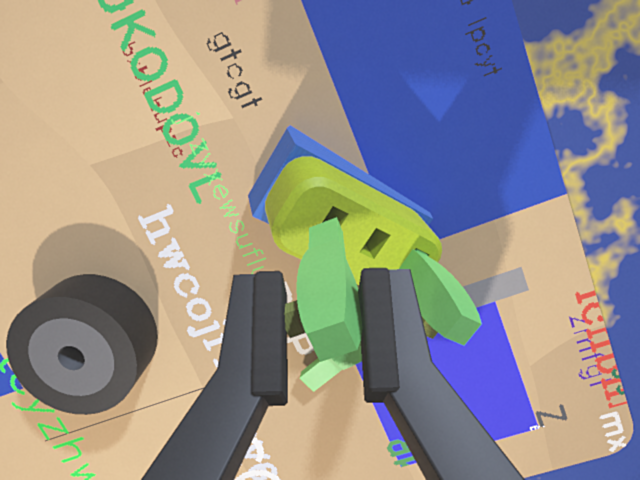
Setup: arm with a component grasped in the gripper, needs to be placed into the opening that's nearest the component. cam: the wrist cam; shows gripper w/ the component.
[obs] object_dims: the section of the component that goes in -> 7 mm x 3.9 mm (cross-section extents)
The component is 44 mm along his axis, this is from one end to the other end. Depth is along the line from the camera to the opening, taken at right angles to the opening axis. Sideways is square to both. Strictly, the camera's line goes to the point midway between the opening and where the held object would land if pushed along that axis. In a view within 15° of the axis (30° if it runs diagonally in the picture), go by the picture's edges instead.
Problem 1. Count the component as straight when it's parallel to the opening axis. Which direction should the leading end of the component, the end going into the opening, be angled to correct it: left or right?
left
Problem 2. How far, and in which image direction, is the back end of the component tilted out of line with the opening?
9° to the left
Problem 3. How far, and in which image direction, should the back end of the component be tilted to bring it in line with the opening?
9° to the right
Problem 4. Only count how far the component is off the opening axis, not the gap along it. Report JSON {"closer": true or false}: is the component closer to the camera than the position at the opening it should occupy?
{"closer": true}
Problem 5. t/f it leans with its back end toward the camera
true
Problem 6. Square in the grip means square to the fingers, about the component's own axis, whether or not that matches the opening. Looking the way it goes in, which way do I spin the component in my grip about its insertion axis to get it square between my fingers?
Clockwise
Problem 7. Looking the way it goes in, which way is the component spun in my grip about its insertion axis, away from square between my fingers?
Counterclockwise
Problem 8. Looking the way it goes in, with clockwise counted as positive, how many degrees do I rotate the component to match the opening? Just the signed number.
-36
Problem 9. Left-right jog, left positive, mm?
-2.1 mm
